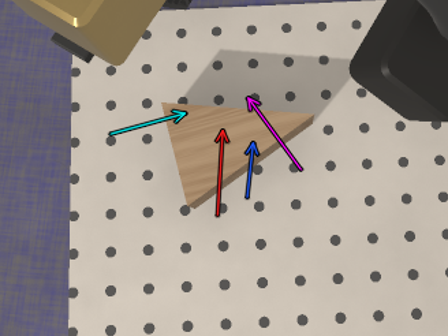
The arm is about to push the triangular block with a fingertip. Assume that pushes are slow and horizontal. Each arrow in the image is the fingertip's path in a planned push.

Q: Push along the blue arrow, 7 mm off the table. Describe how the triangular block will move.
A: It slides, and turns counterclockwise by about 25° (seen from above).
